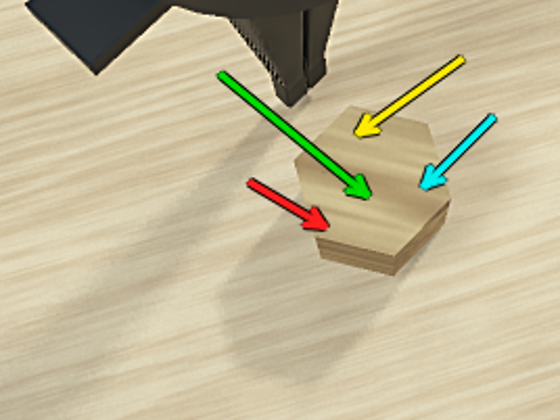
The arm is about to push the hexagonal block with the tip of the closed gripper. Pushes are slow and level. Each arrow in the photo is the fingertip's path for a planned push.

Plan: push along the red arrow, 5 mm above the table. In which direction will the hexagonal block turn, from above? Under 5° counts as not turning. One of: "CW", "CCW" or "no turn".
CCW

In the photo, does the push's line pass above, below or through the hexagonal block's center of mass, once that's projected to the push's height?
Below it

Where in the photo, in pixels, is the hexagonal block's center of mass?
[372, 193]

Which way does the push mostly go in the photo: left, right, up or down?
right

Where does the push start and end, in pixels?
From [250, 182] to [323, 225]
